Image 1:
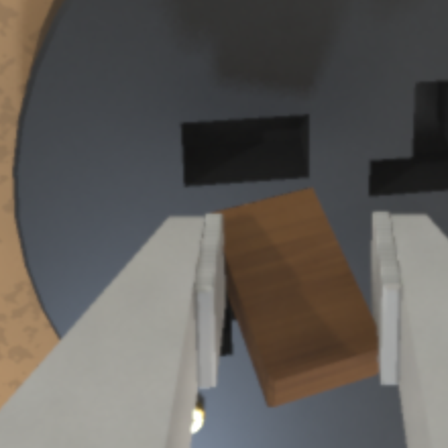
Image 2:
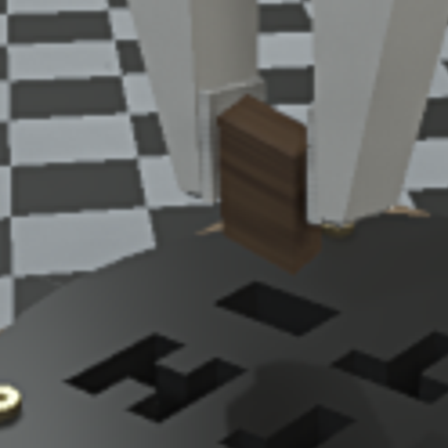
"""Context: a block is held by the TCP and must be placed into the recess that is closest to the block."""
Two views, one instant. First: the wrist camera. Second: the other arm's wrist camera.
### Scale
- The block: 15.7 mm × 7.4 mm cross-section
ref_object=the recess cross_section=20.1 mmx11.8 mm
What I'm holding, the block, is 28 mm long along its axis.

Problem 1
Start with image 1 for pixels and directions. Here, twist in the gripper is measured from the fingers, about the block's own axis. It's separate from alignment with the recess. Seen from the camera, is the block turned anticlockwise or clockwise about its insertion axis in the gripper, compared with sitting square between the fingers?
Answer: Clockwise
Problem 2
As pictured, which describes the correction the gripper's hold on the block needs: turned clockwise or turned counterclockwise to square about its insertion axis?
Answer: It needs to be turned counterclockwise.
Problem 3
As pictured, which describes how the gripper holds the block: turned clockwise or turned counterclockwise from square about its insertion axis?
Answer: It's held turned clockwise from square.
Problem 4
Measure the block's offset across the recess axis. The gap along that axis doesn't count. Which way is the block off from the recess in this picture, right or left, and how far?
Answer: Right, 0.8 mm
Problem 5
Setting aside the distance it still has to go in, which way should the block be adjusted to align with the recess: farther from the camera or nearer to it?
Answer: Nearer
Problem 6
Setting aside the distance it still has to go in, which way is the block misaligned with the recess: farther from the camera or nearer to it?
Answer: Farther
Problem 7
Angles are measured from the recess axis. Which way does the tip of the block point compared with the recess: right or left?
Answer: Left
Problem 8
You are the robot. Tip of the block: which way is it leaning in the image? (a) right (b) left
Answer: b
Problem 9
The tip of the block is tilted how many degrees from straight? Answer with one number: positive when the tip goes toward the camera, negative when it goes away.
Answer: +16°
